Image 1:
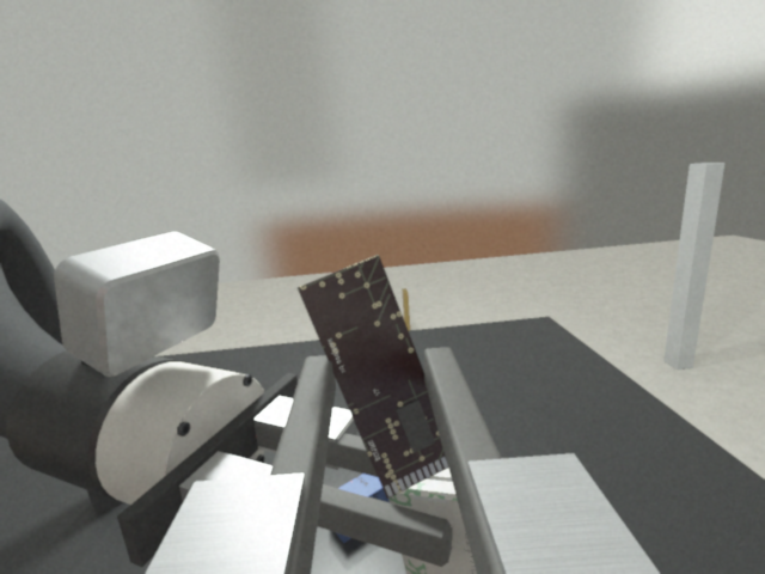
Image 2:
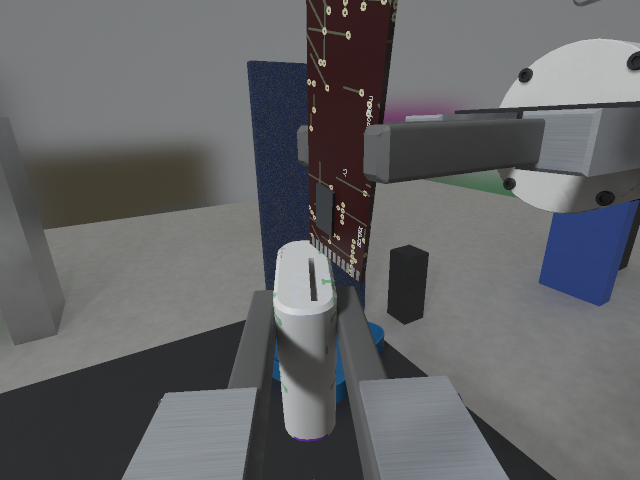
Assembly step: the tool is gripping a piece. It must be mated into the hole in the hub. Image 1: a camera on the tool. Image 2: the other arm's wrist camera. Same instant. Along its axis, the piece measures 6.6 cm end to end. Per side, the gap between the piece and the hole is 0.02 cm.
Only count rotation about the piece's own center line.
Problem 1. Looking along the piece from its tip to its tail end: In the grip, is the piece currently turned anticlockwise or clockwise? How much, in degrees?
10° clockwise
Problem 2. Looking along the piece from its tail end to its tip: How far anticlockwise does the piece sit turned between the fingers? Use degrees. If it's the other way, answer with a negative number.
10
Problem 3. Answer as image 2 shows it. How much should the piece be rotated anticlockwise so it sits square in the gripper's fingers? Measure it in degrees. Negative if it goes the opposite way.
-10
